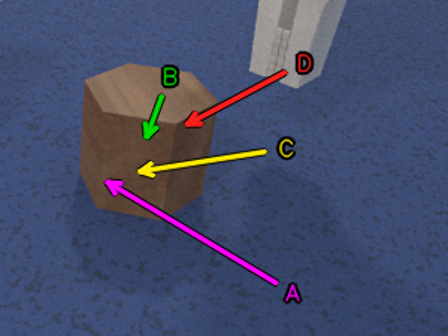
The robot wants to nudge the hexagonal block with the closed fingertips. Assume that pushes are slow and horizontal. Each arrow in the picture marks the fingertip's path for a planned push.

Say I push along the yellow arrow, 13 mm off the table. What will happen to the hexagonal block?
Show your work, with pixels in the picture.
The push goes from (264, 151) to (140, 171).
In the picture, it goes mostly left.
The center of mass is at (144, 138). Projected to the push's height, it's at (143, 148).
The push's line passes below the center of mass.
Pushing left, below the center of mass, turns it clockwise.
Answer: It slides, and turns clockwise by about 50° (seen from above).
